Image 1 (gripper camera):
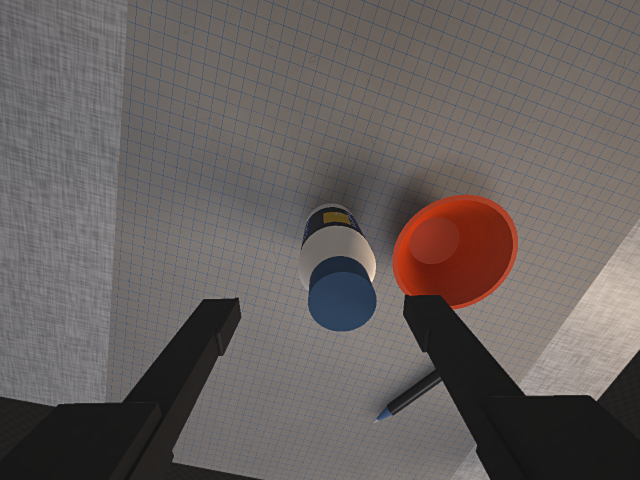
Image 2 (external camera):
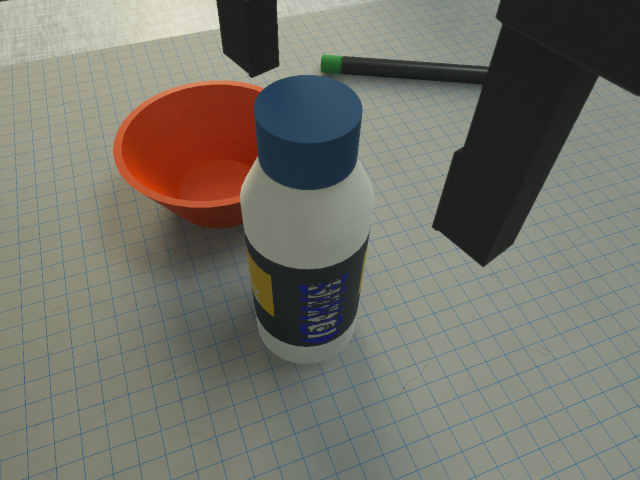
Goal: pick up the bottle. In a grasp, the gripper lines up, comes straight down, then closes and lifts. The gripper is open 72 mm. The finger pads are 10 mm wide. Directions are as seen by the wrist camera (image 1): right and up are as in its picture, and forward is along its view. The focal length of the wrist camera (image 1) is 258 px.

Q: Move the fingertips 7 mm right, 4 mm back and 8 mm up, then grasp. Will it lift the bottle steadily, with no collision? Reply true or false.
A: true

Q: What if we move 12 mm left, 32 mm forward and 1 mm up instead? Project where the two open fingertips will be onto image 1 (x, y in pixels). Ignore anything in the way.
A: (236, 291) and (364, 288)

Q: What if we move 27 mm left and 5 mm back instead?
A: (172, 310) and (342, 307)
